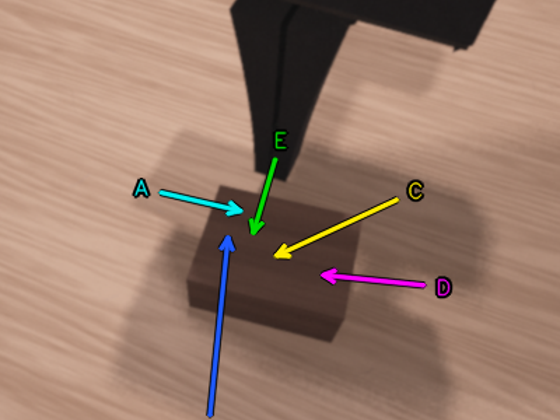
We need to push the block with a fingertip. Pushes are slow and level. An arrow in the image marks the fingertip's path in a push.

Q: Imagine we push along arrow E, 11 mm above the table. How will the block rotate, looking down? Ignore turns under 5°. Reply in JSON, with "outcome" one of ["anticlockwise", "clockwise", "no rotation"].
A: {"outcome": "anticlockwise"}
